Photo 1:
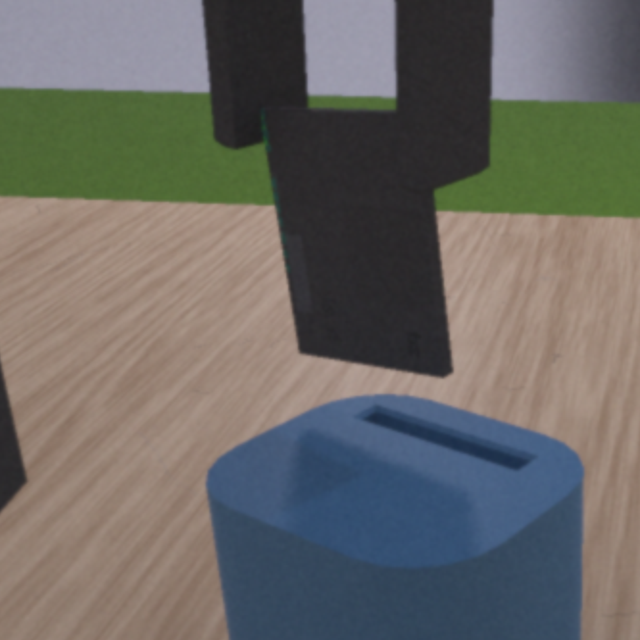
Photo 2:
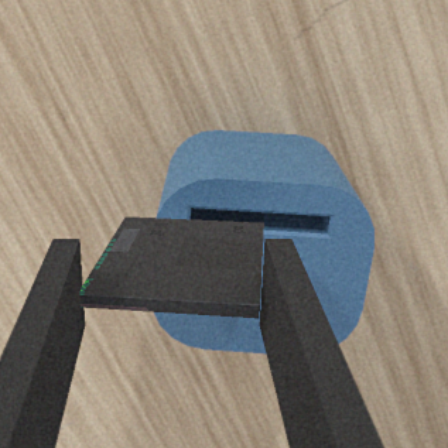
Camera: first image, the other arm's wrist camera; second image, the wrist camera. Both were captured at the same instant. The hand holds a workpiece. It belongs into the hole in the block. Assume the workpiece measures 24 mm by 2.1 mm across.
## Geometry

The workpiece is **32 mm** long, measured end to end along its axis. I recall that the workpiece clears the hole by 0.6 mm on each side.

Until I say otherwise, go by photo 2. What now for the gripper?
Tilt the workpiece's tail end 5° right, pivoting on its leading end. Roll it 3° clockwise, as seen from its tail end. Move the workpiece 0.012 m right and 0.002 m to the far side. Then push it straight in.
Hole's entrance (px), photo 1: (442, 435)
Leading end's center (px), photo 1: (373, 363)
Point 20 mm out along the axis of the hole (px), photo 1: (435, 284)
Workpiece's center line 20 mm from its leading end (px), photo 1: (352, 210)
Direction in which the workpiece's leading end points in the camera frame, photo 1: [0.06, 0.91, 0.40]
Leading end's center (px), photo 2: (193, 225)
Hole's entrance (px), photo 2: (259, 222)
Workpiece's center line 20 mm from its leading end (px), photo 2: (179, 270)
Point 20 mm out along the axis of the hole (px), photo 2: (266, 264)
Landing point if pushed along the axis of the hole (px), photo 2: (195, 212)
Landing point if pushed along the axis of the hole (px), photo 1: (377, 410)
